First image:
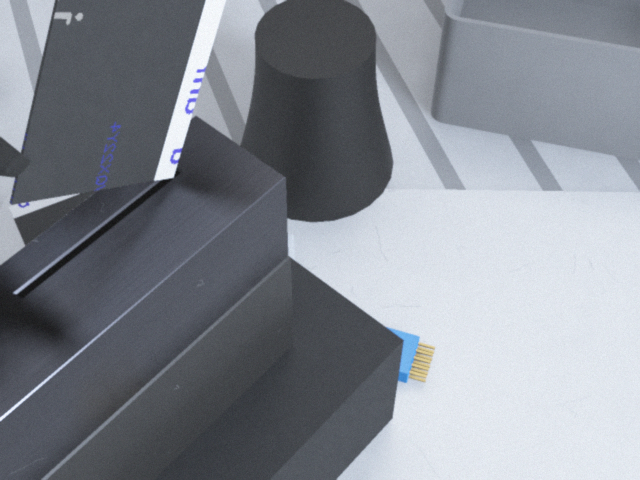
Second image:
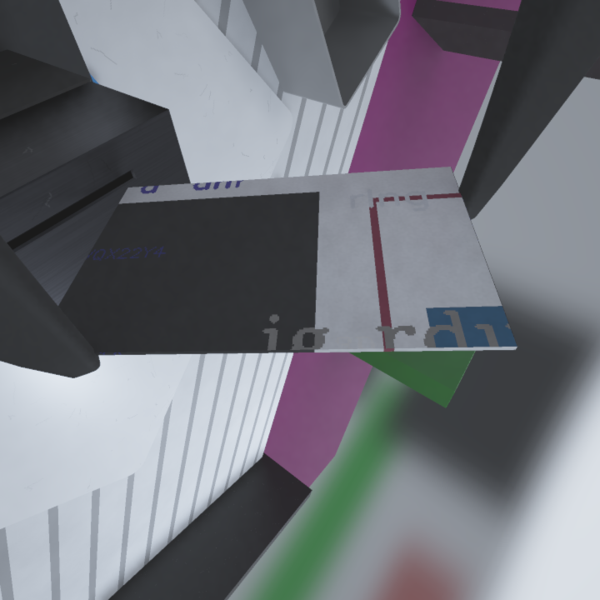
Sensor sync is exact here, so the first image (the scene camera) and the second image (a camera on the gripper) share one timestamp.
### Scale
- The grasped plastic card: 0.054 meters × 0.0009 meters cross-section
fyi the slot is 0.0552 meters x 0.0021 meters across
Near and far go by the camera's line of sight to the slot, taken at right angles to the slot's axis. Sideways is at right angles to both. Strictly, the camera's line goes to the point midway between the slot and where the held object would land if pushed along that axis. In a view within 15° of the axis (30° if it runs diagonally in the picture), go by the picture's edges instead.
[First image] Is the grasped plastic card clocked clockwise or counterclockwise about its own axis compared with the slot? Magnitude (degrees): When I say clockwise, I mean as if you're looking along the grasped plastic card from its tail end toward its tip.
0 deg
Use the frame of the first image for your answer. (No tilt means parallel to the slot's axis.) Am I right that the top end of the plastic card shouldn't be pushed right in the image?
Yes
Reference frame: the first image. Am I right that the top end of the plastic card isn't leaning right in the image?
No
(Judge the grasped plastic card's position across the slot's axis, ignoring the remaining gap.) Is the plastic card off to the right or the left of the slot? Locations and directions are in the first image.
It's off to the right.
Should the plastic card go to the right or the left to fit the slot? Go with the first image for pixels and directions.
It should go to the left.
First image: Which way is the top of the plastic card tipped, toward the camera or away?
away
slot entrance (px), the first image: (102, 229)
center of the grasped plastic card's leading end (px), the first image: (98, 189)
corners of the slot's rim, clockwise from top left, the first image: (16, 292), (174, 168), (179, 171), (22, 296)
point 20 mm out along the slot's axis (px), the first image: (88, 180)
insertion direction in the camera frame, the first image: [-0.01, 0.59, 0.81]
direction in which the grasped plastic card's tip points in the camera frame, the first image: [-0.32, 0.86, 0.40]
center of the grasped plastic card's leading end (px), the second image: (88, 255)
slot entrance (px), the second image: (42, 228)
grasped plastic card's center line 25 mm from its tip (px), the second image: (192, 251)
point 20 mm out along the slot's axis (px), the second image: (90, 261)
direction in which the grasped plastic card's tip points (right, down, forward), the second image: [-0.99, 0.03, 0.11]
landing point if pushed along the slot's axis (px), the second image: (50, 230)
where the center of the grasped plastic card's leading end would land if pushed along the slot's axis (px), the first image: (109, 229)
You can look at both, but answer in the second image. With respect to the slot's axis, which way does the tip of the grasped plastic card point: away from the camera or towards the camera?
towards
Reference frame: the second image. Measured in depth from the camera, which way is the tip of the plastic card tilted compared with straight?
Toward the camera
